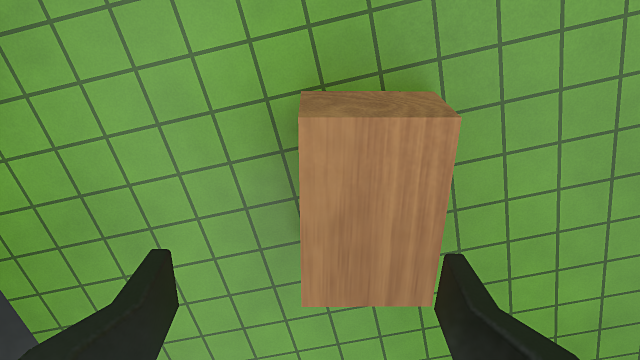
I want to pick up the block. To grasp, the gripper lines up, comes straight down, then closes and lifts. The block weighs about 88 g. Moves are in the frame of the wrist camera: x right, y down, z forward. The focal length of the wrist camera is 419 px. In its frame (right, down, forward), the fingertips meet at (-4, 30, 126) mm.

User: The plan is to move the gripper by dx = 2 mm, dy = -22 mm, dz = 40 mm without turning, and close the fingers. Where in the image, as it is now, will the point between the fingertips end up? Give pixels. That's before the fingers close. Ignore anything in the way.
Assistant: (315, 201)

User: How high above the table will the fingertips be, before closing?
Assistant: 20 mm

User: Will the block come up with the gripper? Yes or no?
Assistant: No
